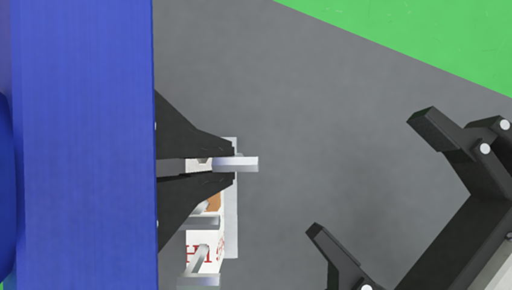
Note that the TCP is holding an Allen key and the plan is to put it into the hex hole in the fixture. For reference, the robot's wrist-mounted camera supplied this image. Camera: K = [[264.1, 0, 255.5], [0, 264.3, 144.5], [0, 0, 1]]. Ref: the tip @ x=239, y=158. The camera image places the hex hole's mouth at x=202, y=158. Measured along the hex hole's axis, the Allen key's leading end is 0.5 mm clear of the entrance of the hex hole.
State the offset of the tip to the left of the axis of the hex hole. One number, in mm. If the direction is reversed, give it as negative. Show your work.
Tip at x=239, y=158, hex hole at x=202, y=158
Gap along the axis ≈ 0.5 mm
Pushed straight in, it lands at x=239, y=158
Its miss has a component of 37.0 px to the right
Scale that way ≈ 1.43 px/mm
Offset = 37.0 / 1.43 = 25.9 mm
Answer: -25.9
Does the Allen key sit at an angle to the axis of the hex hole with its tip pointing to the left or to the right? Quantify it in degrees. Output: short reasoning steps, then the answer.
Tip at x=239, y=158
50 mm back along its center line: x=222, y=164
If it were straight, that would be at x=231, y=163
The difference has a component of 8.7 px to the left
At about 1.97 px/mm, that's 8.7 / 1.97 = 4.4 mm
Its rear end leans asin(4.4 / 50) = 5° that way, so its tip points to the right
Answer: right, 5°
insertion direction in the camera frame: [0.01, -0.01, 1.00]
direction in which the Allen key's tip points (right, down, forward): [0.10, -0.01, 0.99]
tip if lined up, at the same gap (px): x=202, y=158
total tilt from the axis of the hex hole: 5°
